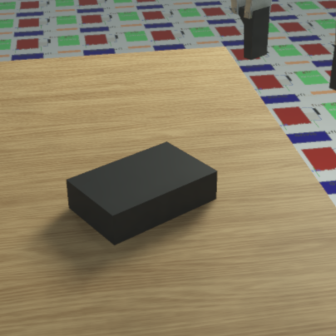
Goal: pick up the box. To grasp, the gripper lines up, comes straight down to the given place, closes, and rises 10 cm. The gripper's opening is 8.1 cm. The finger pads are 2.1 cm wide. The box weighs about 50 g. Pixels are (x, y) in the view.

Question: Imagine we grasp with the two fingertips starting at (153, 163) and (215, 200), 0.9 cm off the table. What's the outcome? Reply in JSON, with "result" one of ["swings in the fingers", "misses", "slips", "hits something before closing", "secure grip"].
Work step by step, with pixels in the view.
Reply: Way in: clear.
The fingers overlap it by 1.9 cm from their tips.
Width at the pads: 6.8 cm
Once gripped, the pads press on it head-on.
Weight: about 50 g
Center of mass: (142, 189), 4.0 cm horizontally from the middle of where it's gripped
The pads can hold that.
Answer: {"result": "secure grip"}
